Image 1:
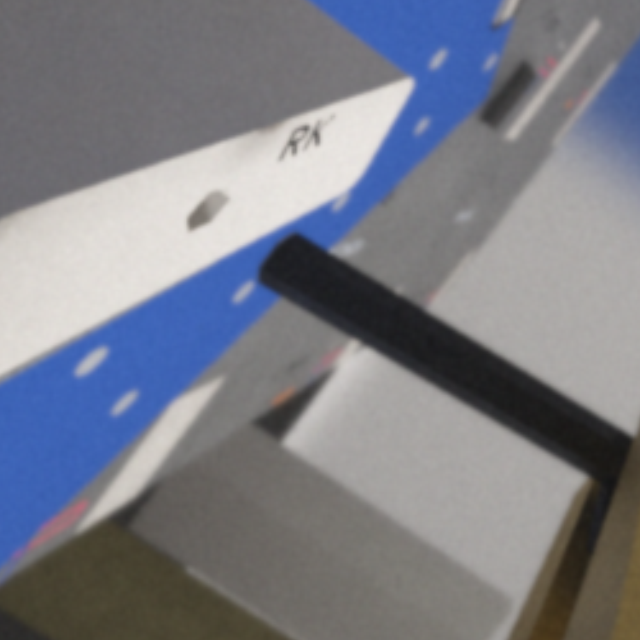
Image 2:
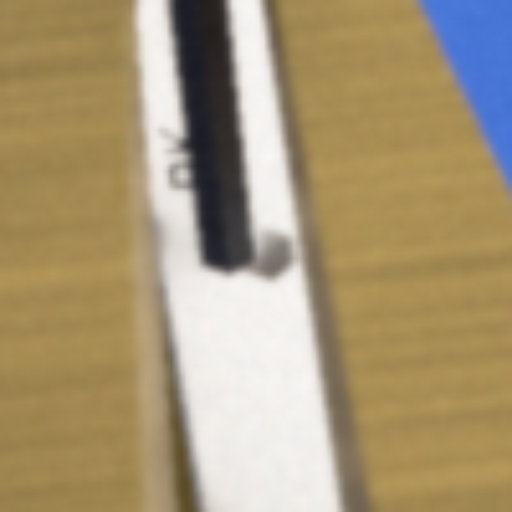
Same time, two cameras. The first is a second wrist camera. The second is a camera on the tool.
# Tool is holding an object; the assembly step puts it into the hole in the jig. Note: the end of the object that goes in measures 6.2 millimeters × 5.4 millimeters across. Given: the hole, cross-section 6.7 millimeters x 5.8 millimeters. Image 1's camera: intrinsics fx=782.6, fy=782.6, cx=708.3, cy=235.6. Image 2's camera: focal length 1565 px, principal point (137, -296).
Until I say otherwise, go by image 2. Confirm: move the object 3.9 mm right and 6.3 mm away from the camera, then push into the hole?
No. Tilt the object's back end 5.8° towards the camera, pivoting on its tip. Twist it 4.9° counterclockwise, as seen from its back end. Then make that move, and push it straight in.
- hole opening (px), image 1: (209, 208)
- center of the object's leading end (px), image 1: (273, 254)
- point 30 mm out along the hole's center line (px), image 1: (438, 369)
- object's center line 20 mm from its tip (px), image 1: (446, 358)
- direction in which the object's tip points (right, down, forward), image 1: [-0.81, -0.55, -0.20]
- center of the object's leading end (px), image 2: (227, 252)
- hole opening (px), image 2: (266, 253)
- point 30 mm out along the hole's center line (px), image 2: (256, 65)
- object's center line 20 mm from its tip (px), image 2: (210, 104)
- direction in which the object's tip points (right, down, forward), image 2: [0.11, 0.84, 0.53]
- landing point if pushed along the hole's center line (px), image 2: (232, 312)
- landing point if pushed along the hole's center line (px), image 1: (184, 192)
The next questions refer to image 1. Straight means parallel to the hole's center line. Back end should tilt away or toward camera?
toward
